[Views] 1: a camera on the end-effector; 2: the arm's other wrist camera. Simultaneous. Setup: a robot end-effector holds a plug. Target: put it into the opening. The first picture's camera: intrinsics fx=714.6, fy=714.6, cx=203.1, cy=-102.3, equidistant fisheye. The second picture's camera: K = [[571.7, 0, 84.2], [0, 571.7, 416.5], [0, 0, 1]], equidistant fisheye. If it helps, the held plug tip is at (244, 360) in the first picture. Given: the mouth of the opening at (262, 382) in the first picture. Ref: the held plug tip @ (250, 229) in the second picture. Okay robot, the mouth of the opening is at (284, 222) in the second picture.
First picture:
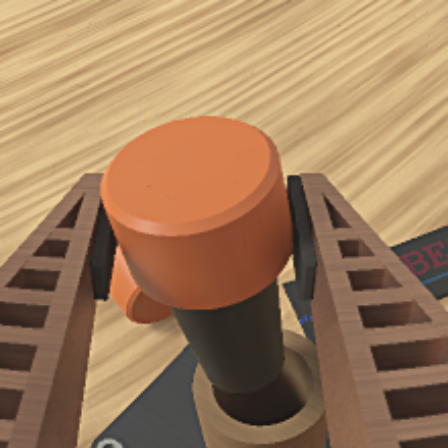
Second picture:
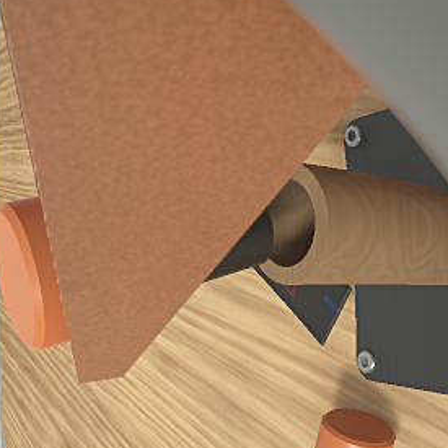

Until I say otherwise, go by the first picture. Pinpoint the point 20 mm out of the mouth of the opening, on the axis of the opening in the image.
(258, 325)
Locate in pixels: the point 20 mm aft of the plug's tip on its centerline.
(220, 282)
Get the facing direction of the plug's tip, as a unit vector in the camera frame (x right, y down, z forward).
[0.19, 0.93, 0.30]
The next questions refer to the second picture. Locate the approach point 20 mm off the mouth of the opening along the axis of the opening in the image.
(192, 218)
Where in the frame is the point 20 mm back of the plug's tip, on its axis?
(147, 248)
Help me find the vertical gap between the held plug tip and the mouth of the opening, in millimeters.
9.5
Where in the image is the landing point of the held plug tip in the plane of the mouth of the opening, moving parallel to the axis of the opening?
(292, 231)
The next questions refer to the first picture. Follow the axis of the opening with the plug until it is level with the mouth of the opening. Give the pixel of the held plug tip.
(246, 385)
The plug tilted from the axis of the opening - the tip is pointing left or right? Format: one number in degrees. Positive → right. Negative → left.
6.0
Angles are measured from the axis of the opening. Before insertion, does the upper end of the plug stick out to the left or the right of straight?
left
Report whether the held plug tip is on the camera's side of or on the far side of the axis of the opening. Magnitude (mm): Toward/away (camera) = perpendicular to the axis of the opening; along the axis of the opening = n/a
0.3 mm to the camera's side
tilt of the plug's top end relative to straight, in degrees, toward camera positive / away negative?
-7.2°
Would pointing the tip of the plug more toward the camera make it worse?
Yes
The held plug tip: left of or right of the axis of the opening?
left
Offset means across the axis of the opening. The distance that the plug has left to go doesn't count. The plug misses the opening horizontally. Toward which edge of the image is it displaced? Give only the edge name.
left
